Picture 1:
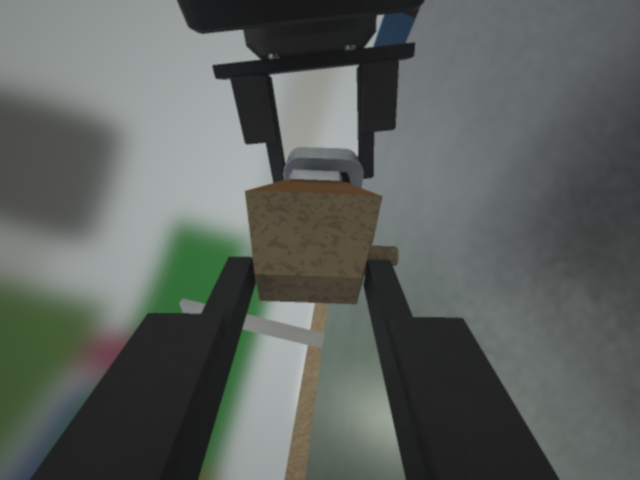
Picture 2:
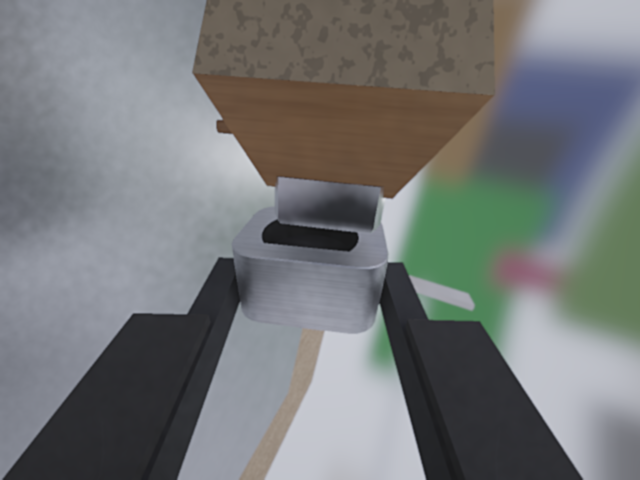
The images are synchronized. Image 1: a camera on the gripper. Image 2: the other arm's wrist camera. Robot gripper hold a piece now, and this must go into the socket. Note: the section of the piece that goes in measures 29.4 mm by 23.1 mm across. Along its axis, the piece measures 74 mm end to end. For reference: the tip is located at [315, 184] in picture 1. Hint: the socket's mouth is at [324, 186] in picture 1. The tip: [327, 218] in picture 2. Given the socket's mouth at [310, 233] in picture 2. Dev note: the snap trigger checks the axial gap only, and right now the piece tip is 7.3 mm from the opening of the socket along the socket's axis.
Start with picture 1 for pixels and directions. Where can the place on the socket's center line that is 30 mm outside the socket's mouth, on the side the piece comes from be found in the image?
[326, 209]
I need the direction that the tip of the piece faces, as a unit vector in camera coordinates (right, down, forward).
[0.02, -0.63, 0.78]
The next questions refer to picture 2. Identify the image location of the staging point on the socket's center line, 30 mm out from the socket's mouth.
[313, 128]
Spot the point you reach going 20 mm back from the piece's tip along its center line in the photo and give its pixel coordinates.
[334, 142]
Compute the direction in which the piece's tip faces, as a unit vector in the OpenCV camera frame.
[-0.08, 0.91, 0.41]
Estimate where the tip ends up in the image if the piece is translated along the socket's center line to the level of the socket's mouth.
[326, 240]
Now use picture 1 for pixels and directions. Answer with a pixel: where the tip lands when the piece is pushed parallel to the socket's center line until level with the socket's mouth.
[315, 179]
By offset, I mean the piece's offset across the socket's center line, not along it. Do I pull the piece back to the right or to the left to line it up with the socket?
right
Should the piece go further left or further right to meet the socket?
right
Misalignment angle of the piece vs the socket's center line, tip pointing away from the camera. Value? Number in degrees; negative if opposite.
-5.9
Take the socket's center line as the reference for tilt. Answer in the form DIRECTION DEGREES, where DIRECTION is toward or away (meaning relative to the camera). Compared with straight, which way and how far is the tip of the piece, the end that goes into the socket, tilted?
toward 5.9
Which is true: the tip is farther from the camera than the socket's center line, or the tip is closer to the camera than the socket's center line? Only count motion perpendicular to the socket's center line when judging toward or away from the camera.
Closer
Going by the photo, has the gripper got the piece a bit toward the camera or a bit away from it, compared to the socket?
A bit toward the camera, 4.0 mm.
